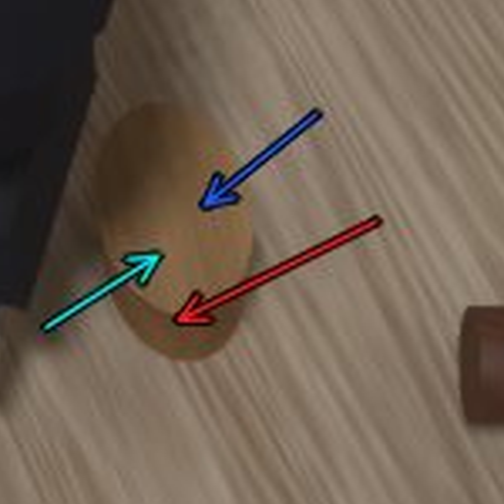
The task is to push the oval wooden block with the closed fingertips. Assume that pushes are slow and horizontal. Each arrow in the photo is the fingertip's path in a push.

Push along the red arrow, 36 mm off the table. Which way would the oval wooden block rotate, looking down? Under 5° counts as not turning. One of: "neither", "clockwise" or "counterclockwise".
clockwise
